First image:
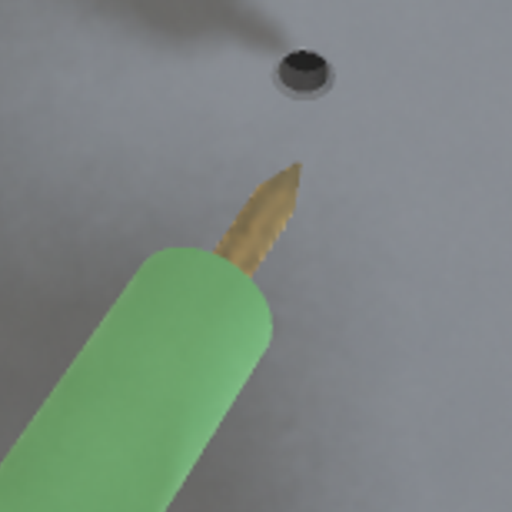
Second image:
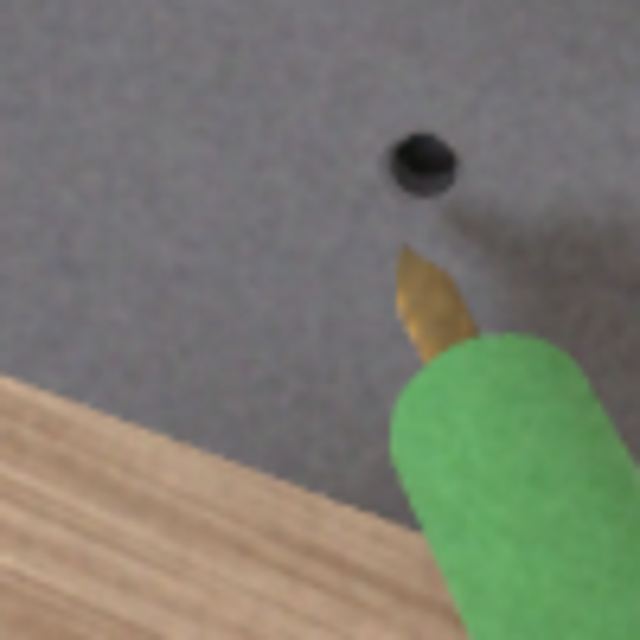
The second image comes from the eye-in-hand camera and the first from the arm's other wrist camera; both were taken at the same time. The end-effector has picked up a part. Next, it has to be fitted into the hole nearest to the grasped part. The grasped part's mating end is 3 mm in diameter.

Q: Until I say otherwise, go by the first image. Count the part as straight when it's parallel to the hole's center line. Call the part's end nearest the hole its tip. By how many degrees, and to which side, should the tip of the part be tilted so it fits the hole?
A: 19° to the left
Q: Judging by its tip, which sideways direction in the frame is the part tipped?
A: Right
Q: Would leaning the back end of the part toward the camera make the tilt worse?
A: Yes
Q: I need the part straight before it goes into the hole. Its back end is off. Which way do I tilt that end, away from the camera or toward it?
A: Away from the camera.
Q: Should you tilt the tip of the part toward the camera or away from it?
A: toward
